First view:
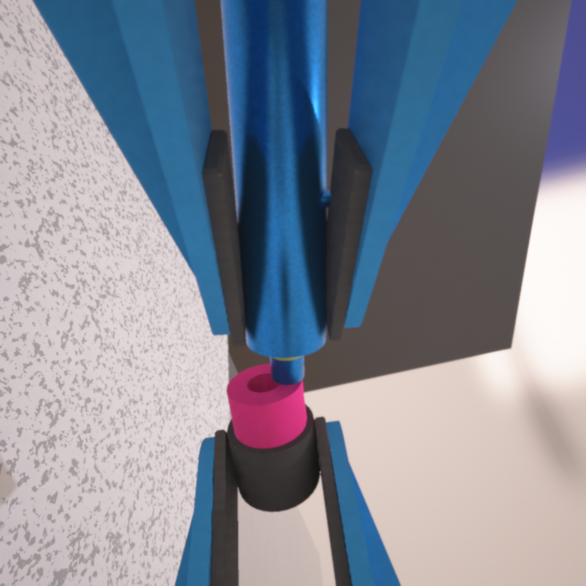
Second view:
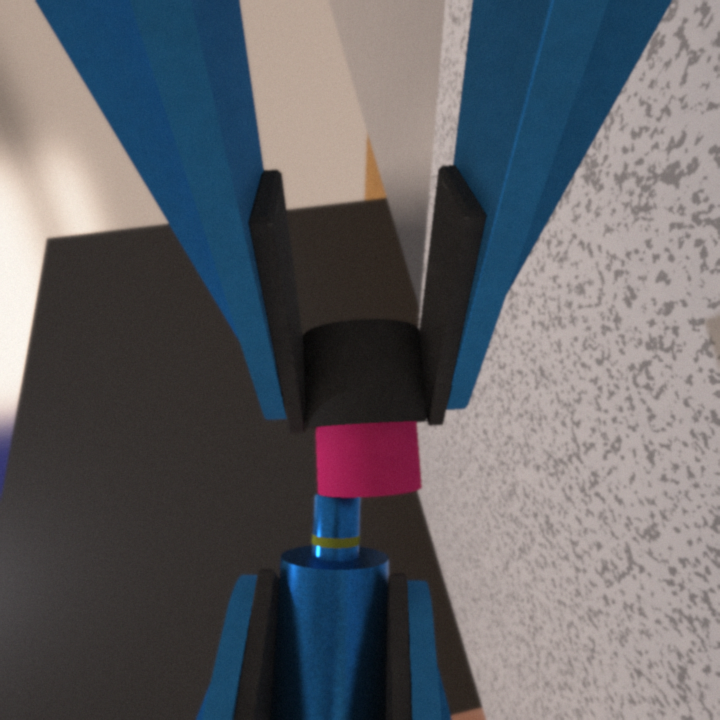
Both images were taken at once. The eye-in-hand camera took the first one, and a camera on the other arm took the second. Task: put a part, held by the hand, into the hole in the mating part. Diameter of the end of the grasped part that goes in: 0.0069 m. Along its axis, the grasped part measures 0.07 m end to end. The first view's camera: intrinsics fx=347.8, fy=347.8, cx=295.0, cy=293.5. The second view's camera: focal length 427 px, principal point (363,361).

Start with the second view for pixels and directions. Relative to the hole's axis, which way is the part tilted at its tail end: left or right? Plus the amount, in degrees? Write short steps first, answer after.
Leading end at (337,494)
20 mm back along its center line: (331,641)
If it were straight, that would be at (344,639)
The difference has a component of 12.4 px left
At about 7.05 px/mm, that's 12.4 / 7.05 = 1.8 mm
Its tail end leans asin(1.8 / 20) = 5° that way, so its leading end points right
Answer: left, 5°

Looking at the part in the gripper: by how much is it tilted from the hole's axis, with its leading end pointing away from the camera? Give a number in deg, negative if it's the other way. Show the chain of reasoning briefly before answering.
Leading end at (337,494)
20 mm back along its center line: (331,641)
If it were straight, that would be at (344,639)
The difference has a component of 2.4 px toward the camera
At about 3.3 px/mm, that's 2.4 / 3.3 = 0.7 mm
Its tail end leans asin(0.7 / 20) = 2° that way, so its leading end points away from the camera
Answer: 2

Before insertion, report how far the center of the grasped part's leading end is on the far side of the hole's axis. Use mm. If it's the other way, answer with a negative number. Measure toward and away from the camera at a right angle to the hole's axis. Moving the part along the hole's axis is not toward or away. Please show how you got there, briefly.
The second view: leading end at (337,494), hole at (369,489)
The first view: leading end at (287,376), hole at (264,382)
Let g be the gap along the axis, d the offset away from the second view's camera, and s the offset to the right in the second view
s ≈ -4.9 mm
In the second view it looks 0.4 mm out along the axis: 0.99 g - 0.12 d = 0.4
In the first view it looks 0.4 mm out along the axis: 0.86 g + 0.5 d + 0.05 s = 0.4
Solving: g = 0.5 mm, d = 0.5 mm
Answer: 0.5

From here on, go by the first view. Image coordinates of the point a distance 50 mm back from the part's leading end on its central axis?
(278,105)

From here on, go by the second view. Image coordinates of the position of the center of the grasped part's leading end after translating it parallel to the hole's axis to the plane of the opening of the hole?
(337,491)

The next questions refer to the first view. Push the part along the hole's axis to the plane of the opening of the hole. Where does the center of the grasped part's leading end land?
(287,378)
